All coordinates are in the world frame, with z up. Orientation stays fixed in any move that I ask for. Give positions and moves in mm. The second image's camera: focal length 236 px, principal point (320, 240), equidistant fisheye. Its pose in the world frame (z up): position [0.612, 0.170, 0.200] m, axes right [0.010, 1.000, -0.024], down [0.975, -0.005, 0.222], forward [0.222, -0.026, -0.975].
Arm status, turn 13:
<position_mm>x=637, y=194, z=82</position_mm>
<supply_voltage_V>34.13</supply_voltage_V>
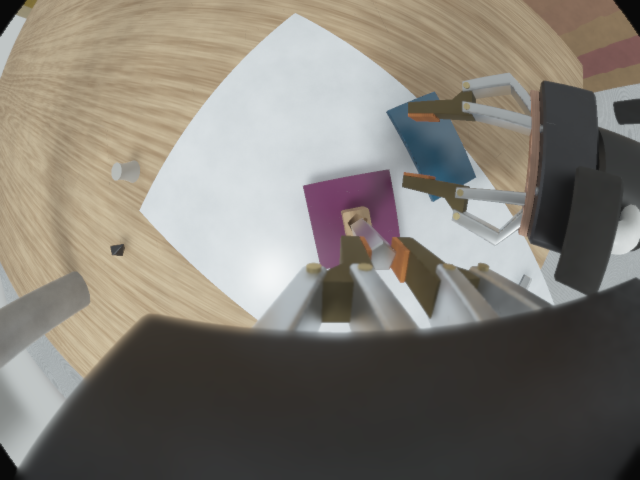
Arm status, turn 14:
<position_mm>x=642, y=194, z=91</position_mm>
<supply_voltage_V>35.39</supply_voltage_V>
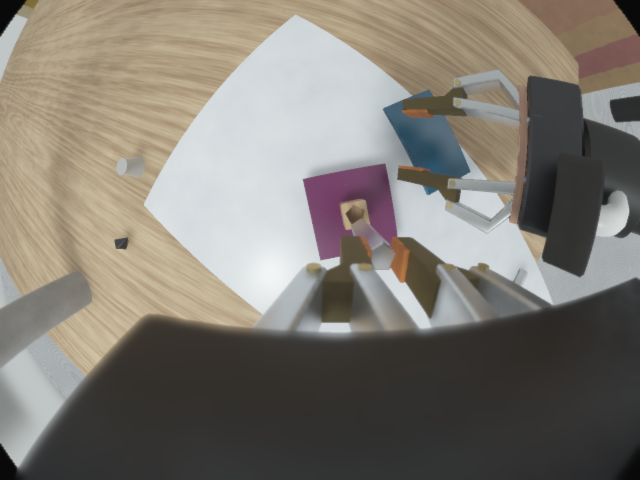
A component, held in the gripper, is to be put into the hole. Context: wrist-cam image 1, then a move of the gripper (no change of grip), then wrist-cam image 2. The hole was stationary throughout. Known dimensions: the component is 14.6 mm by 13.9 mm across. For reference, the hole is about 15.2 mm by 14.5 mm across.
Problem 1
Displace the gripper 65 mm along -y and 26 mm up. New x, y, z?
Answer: x=642, y=129, z=117

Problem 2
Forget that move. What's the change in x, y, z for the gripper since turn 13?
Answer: x=5, y=0, z=9
